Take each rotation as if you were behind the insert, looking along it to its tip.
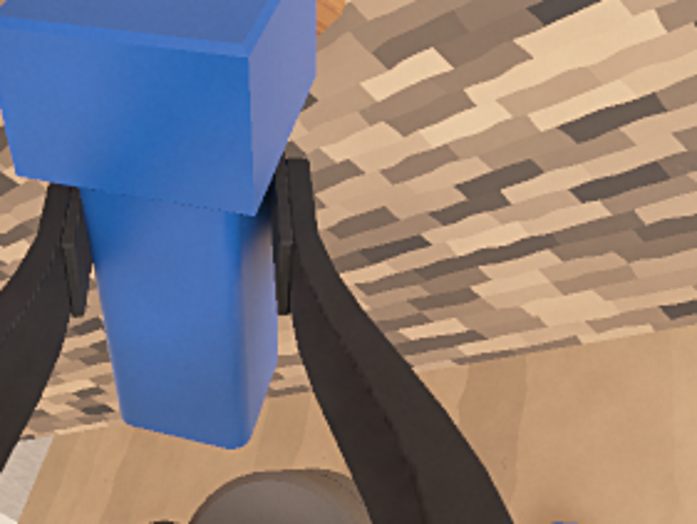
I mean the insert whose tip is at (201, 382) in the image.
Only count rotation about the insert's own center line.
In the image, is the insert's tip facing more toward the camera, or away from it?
away

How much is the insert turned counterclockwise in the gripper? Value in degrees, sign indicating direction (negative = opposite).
-18
